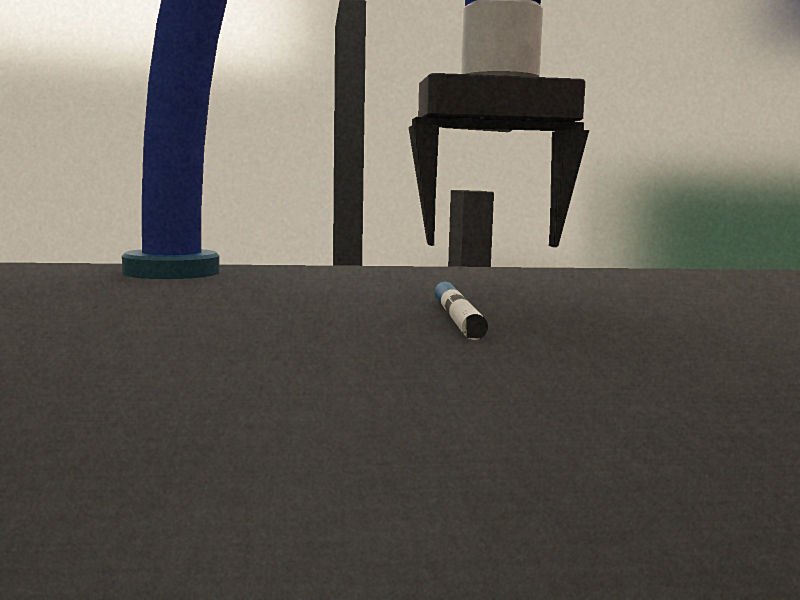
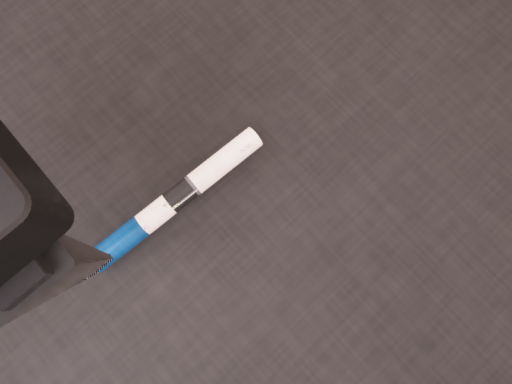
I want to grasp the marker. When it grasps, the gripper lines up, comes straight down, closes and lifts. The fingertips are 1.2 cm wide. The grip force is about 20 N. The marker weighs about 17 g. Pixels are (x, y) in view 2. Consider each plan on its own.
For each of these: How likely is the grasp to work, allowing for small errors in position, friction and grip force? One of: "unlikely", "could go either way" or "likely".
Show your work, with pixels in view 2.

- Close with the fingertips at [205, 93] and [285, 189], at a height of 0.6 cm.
Way in: clear.
The fingers overlap it by 1.0 cm from their tips.
Width at the pads: 1.6 cm
Once gripped, the pads press on it head-on.
Weight: about 17 g
Center of mass: [177, 198], 6.3 cm horizontally from the middle of where it's gripped
The pads can hold that.
Answer: likely

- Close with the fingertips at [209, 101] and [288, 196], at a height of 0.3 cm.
Way in: clear.
The fingers overlap it by 1.3 cm from their tips.
Width at the pads: 1.5 cm
Once gripped, the pads press on it head-on.
Weight: about 17 g
Center of mass: [177, 198], 6.2 cm horizontally from the middle of where it's gripped
The pads can hold that.
Answer: likely

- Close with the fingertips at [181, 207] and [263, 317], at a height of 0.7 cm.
Way in: a finger hits the marker at [170, 206].
Answer: unlikely

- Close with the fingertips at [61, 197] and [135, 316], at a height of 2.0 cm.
Way in: clear.
Between the pads: nothing. They close 0.4 cm short of it.
Answer: unlikely

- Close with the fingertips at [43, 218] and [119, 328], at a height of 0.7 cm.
Way in: clear.
Between the pads: nothing. They close 0.5 cm to the side of it.
Answer: unlikely
